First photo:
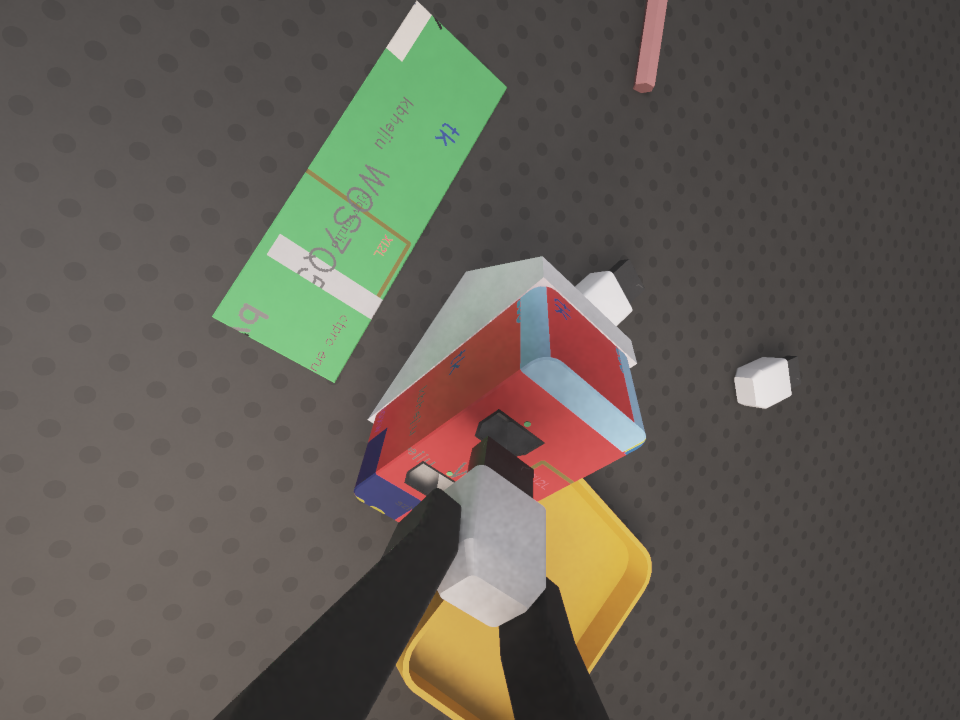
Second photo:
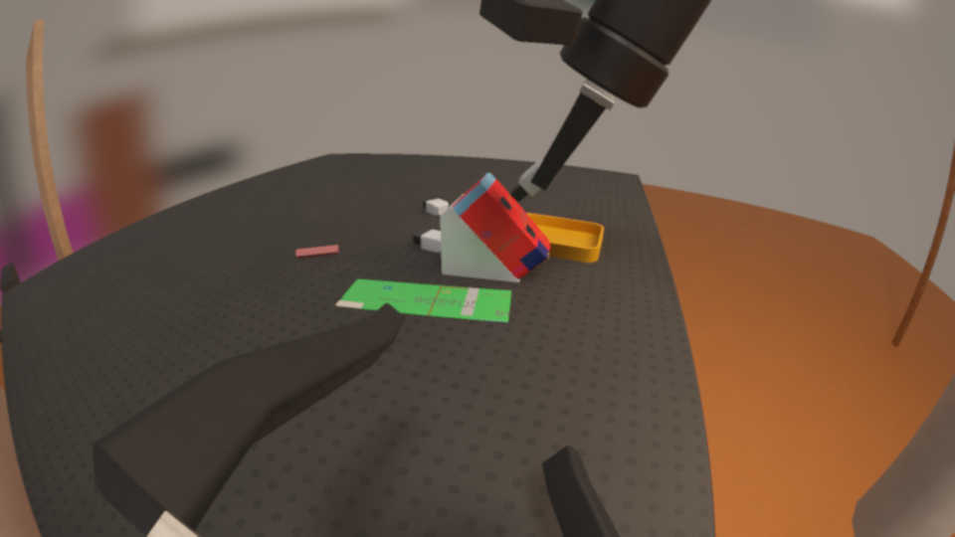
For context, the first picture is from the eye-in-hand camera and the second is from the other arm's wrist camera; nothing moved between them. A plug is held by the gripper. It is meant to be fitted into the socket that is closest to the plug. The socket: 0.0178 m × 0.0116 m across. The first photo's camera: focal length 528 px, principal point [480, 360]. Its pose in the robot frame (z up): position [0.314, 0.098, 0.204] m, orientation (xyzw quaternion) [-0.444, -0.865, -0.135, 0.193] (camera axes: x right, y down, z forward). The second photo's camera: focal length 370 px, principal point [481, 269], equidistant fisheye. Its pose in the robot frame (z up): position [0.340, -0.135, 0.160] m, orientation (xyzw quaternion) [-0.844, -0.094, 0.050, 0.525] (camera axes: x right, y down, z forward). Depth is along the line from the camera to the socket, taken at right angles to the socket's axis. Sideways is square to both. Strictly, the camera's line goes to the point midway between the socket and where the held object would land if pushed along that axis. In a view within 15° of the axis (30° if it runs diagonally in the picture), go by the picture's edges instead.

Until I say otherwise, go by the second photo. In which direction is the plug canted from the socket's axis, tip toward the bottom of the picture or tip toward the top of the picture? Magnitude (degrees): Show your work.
Tip at [515, 195]
10 mm back along its center line: [523, 188]
If it were straight, that would be at [524, 188]
The difference has a component of 0.4 px toward the top of the picture
At about 1.16 px/mm, that's 0.4 / 1.16 = 0.3 mm
Its tail end leans asin(0.3 / 10) = 2° that way, so its tip points toward the bottom of the picture
Final answer: 2° down

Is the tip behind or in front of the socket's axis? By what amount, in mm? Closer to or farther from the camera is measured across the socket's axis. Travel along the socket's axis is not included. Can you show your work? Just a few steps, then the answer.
The second photo: tip at [515, 195], socket at [506, 203]
The first photo: tip at [498, 462], socket at [506, 436]
Let g be the gap along the axis, d the offset away from the second photo's camera, and s the offset downward in the second photo
s ≈ -0.2 mm
In the second photo it looks 10.5 mm out along the axis: 0.96 g + 0.28 d = 10.5
In the first photo it looks -2.1 mm across the axis (right is positive): 0.63 d - 0.78 s = -2.1
Solving: g = 12.0 mm, d = -3.6 mm
Final answer: 3.6 mm in front

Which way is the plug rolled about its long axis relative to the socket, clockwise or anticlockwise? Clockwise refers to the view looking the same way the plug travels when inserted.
anticlockwise

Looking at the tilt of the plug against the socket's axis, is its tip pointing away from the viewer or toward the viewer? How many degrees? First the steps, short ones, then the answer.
If it were straight, the plug would be seen about 76° from end-on
It's seen about 69° from end-on
Its tail end leans 76 - 69 = 7° toward the viewer, so its tip points away from the viewer
Final answer: 7° away
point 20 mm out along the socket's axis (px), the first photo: [504, 492]
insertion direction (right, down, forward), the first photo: [0.06, -0.64, 0.77]
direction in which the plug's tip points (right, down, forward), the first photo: [0.10, -0.55, 0.83]
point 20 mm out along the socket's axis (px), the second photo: [523, 189]
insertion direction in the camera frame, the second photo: [-0.72, 0.55, 0.43]
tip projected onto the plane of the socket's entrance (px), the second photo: [505, 204]
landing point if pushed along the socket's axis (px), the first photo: [499, 430]
